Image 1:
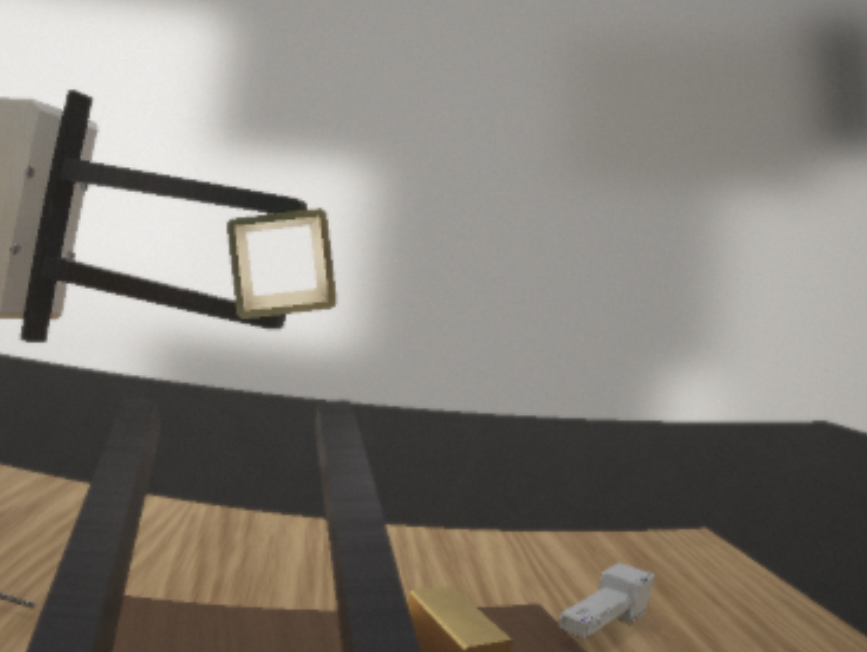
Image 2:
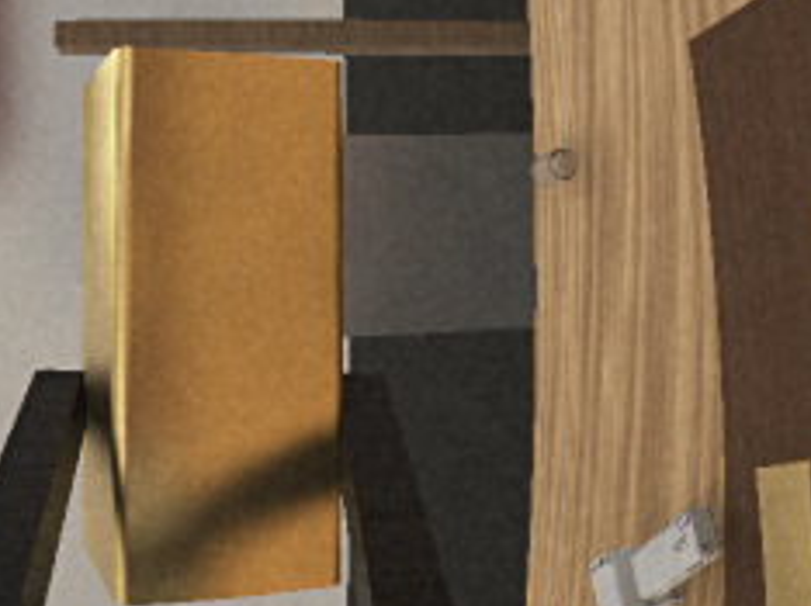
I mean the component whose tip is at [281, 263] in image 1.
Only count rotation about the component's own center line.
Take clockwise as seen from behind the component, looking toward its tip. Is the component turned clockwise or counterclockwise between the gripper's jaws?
clockwise
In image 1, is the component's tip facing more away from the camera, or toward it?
toward
